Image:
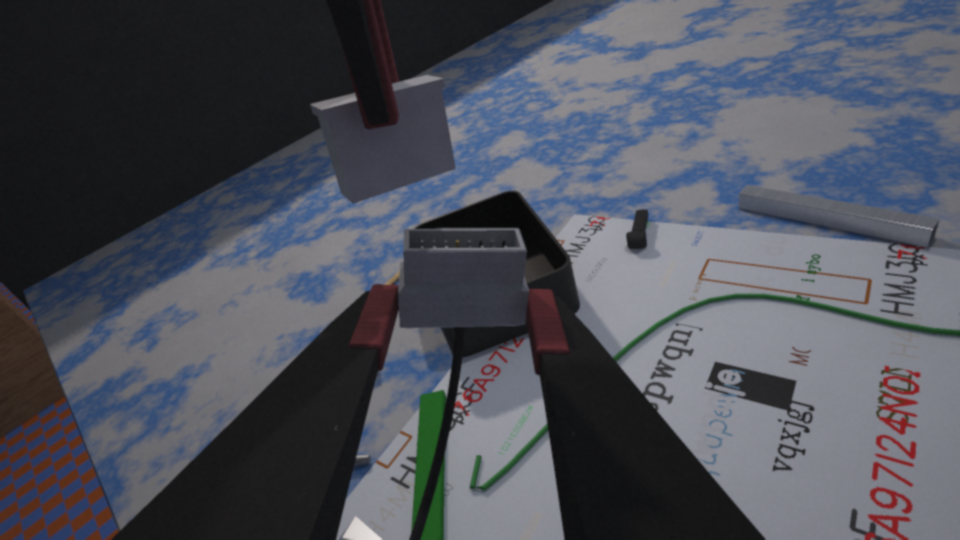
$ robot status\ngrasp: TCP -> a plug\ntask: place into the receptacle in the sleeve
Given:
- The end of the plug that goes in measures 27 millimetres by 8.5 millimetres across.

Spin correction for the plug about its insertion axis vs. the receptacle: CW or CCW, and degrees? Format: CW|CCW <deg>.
CW 25
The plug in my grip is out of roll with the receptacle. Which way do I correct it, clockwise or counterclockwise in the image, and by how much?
Clockwise, by 25°.
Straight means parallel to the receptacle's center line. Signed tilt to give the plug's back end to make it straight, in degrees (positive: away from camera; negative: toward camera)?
-3°
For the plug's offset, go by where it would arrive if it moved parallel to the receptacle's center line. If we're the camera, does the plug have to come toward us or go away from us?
toward us
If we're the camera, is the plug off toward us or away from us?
away from us
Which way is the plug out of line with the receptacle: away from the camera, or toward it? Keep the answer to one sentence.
It is out of line away from the camera.
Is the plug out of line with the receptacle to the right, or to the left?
left
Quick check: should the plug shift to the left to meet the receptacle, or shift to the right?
It should shift to the right.
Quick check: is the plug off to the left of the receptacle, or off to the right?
It's off to the left.
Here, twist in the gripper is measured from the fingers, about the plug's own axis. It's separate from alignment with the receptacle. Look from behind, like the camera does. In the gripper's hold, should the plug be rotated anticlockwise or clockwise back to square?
It should be rotated clockwise by 25 degrees.
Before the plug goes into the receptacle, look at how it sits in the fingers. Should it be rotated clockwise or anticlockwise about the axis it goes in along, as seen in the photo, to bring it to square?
It should be rotated clockwise.
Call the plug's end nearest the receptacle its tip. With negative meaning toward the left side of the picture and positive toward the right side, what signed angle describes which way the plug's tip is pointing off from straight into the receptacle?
+11°
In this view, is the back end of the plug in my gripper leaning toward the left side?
Yes
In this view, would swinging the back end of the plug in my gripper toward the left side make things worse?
Yes
